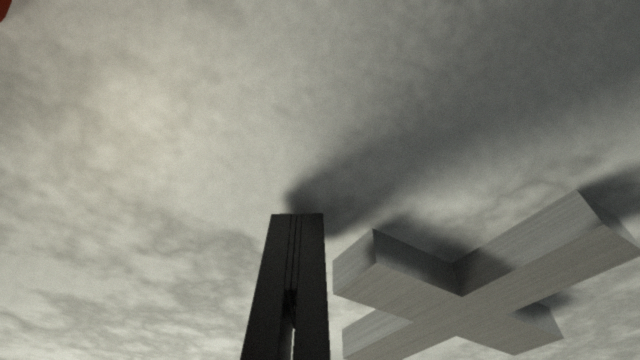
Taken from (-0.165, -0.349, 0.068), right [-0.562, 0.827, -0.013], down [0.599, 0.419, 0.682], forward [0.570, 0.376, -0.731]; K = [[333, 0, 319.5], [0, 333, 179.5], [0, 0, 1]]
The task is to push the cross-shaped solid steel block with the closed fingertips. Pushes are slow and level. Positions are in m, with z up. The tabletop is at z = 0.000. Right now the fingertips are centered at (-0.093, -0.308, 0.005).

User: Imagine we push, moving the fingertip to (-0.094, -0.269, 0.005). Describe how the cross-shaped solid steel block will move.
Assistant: It slides along with almost no turn.

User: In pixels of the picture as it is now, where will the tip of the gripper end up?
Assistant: (396, 274)
